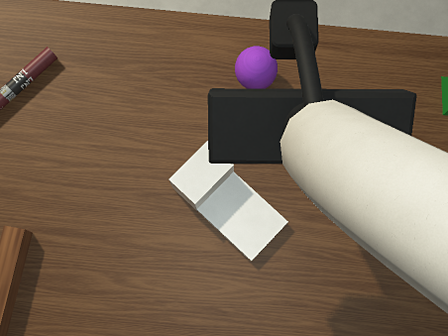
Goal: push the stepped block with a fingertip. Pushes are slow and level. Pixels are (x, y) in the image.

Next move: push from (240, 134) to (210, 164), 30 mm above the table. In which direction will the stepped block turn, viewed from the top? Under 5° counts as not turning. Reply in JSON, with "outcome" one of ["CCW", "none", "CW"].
{"outcome": "CCW"}
